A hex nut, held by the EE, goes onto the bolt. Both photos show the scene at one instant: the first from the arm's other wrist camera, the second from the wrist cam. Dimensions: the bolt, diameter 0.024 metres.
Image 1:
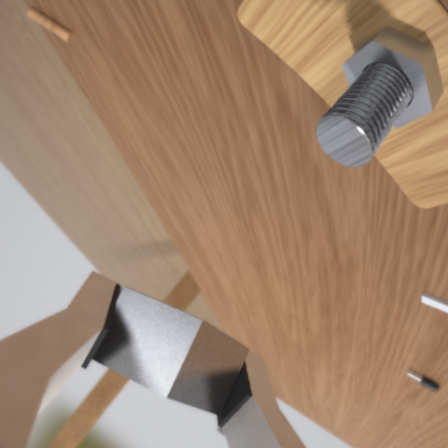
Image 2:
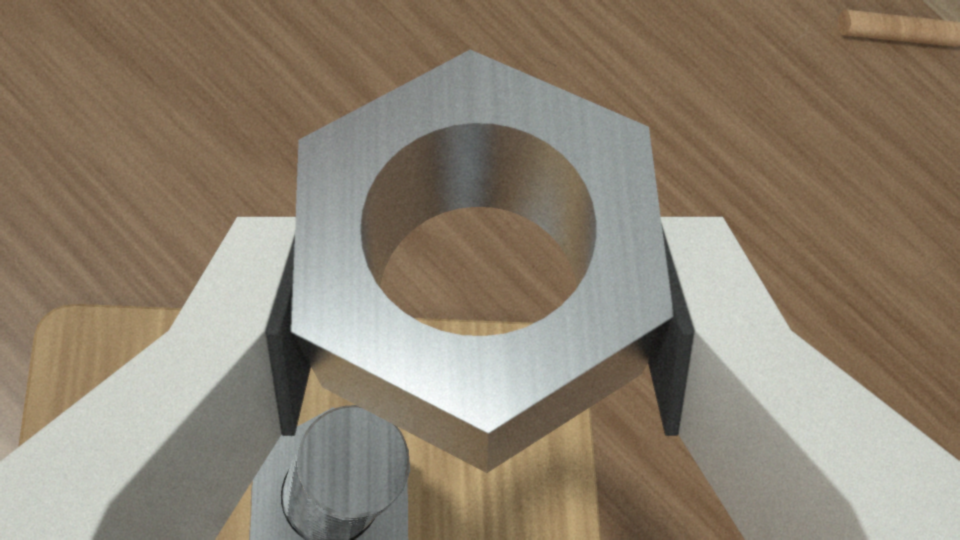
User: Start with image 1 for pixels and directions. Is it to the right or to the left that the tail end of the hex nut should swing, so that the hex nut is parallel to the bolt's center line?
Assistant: left
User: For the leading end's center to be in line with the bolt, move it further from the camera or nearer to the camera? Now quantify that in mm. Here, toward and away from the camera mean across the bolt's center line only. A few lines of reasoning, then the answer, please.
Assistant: Image 1: leading end at [179, 317], bolt at [342, 143]
Image 2: leading end at [478, 295], bolt at [354, 459]
Let g be the gap along the axis, d the offset away from image 1's camera, and s the offset to the right in image 1
s ≈ -5.7 mm
In image 1 it looks 64.6 mm out along the axis: 0.72 g + 0.69 d + 0.02 s = 64.6
In image 2 it looks 1.8 mm across the axis (right is positive): -0.72 d - 0.7 s = 1.8
Solving: g = 87.0 mm, d = 3.0 mm
Answer: nearer, 3.0 mm
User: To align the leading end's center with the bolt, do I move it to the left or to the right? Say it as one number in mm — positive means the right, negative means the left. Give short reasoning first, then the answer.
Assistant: Leading end at [179, 317], bolt at [342, 143]
Gap along the axis ≈ 87.0 mm
Pushed straight on, it lands at [326, 137]
Its miss has a component of 15.7 px to the left
Scale that way ≈ 2.75 px/mm
Offset = 15.7 / 2.75 = 5.7 mm
Answer: 5.7
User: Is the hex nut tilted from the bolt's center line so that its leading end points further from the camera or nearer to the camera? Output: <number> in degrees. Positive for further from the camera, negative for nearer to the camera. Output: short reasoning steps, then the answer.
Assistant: If it were straight, the hex nut would be seen about 80° from end-on
It's seen about 85° from end-on
Its tail end leans 85 - 80 = 5° further from the camera, so its leading end points nearer to the camera
Answer: -5
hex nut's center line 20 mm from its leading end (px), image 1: [150, 380]
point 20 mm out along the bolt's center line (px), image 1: [317, 175]
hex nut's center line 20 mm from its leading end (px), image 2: [478, 226]
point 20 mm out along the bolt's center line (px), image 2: [367, 439]
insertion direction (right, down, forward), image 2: [-0.24, 0.37, 0.90]
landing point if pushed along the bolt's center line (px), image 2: [378, 439]
